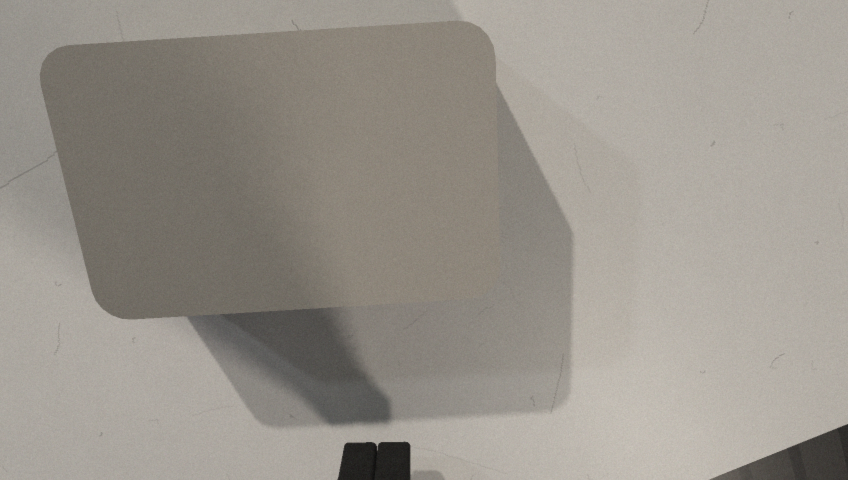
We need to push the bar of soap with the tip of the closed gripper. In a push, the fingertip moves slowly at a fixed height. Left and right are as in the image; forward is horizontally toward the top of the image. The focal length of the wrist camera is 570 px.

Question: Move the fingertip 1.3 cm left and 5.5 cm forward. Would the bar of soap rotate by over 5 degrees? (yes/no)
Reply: no
